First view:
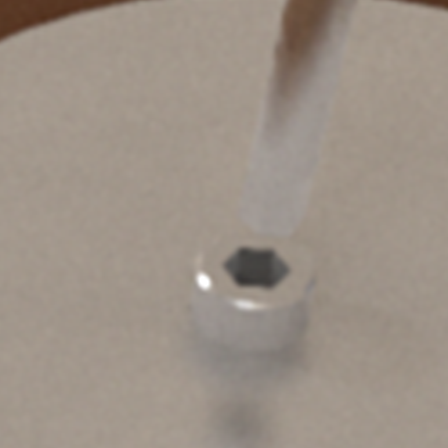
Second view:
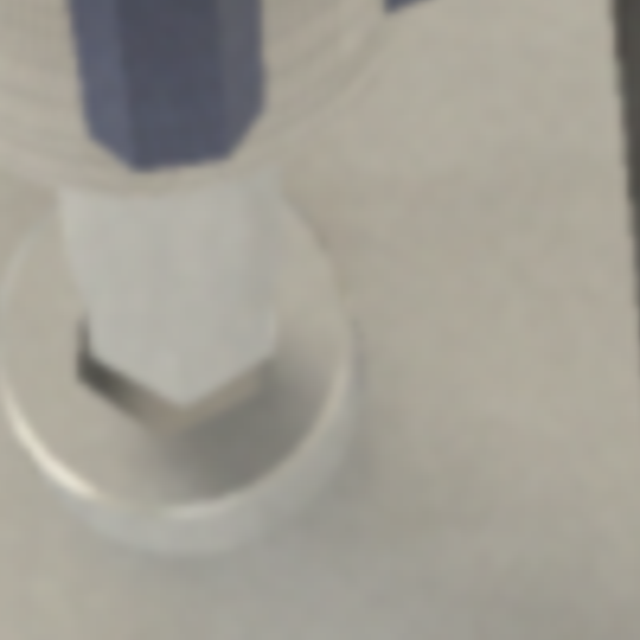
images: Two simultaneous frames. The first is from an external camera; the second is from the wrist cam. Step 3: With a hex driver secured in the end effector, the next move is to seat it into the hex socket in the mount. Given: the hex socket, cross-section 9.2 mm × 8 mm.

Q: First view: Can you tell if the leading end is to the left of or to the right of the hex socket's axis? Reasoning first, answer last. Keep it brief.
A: Leading end at [270, 219], hex socket at [256, 267]
Gap along the axis ≈ 9.8 mm
Pushed straight in, it lands at [261, 276]
Its miss has a component of 6.5 px to the right
Scale that way ≈ 7.69 px/mm
Offset = 6.5 / 7.69 = 0.8 mm
So: Right
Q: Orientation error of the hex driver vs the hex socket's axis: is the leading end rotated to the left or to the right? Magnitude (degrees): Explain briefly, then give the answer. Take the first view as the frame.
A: Leading end at [270, 219]
30 mm back along its center line: [311, 42]
If it were straight, that would be at [296, 39]
The difference has a component of 15.2 px to the right
At about 8.04 px/mm, that's 15.2 / 8.04 = 1.9 mm
Its upper end leans asin(1.9 / 30) = 4° that way, so its leading end points to the left
So: 4° left
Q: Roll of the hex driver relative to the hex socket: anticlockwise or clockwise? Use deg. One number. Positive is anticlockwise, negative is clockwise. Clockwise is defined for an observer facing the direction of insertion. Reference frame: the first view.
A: 6
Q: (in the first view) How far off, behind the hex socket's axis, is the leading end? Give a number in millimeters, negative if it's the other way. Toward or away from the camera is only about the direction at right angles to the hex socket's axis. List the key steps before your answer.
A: The first view: leading end at [270, 219], hex socket at [256, 267]
The second view: leading end at [183, 305], hex socket at [172, 332]
Let g be the gap along the axis, d the offset away from the first view's camera, and s the offset to the right in the first view
s ≈ 0.8 mm
In the first view it looks 6.5 mm out along the axis: 0.77 g + 0.64 d = 6.5
In the second view it looks 0.8 mm out along the axis: 0.24 g + 0.97 d - 0.01 s = 0.8
Solving: g = 9.8 mm, d = -1.6 mm
So: -1.6
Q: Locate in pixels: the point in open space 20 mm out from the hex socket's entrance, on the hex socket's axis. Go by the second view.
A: [127, 215]
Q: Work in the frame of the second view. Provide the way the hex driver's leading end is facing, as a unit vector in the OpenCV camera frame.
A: [0.01, 0.48, 0.88]
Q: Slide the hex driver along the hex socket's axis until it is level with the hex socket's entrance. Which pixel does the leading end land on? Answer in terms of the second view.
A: [203, 360]
